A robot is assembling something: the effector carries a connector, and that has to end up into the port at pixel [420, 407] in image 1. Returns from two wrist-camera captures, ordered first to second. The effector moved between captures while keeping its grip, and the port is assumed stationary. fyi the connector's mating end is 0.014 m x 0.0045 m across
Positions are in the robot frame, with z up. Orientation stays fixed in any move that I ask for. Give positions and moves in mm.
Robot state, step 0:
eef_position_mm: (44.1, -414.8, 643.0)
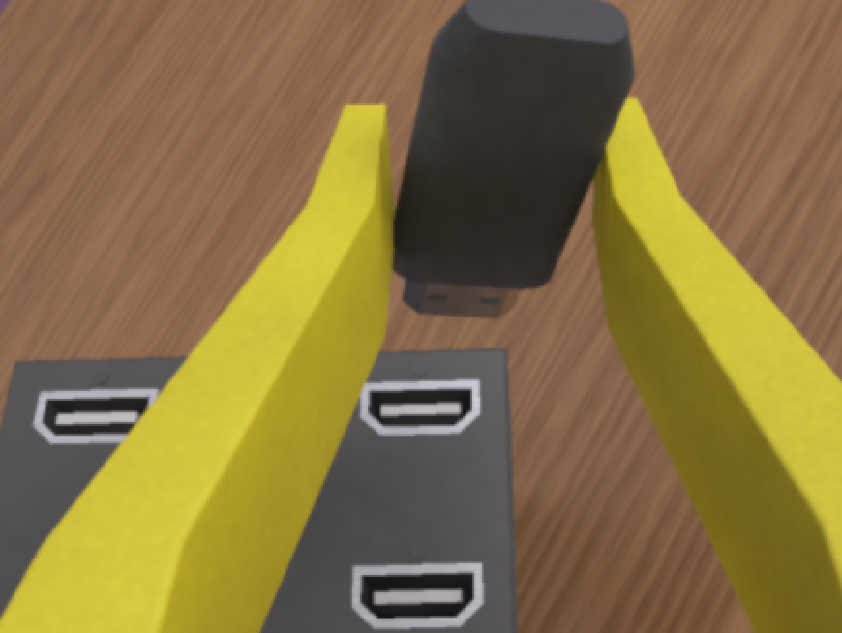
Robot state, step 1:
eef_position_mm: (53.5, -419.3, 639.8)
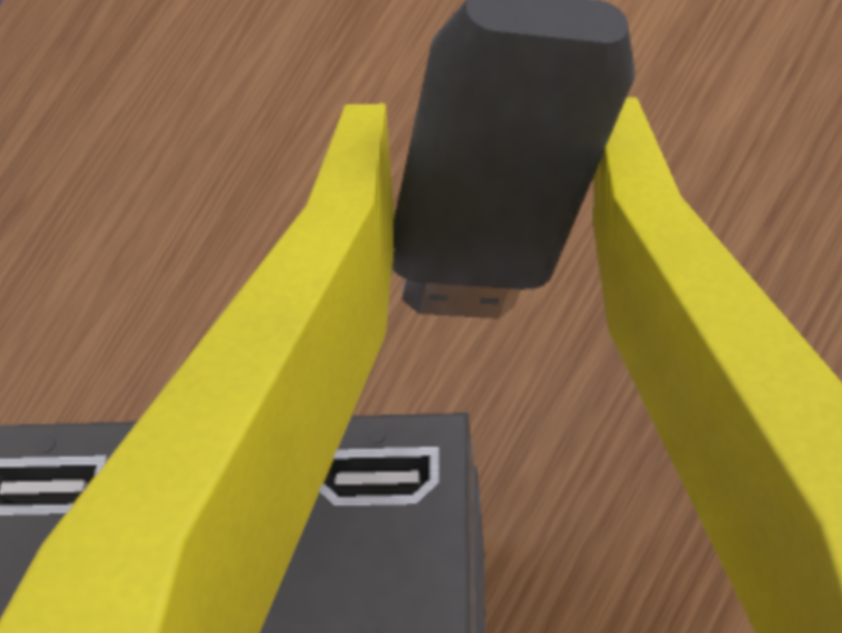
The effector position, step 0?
(44.1, -414.8, 643.0)
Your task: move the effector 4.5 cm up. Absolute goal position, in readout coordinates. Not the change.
(53.5, -419.3, 684.8)
